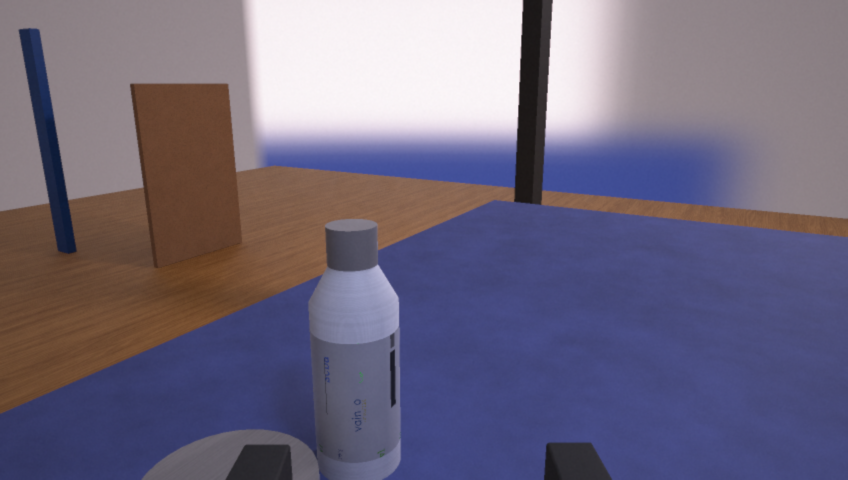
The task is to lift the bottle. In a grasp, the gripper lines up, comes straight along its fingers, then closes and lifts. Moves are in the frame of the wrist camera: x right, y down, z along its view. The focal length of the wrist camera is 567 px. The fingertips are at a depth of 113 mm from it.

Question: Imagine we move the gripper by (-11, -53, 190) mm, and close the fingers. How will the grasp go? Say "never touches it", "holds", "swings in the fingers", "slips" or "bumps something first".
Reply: bumps something first
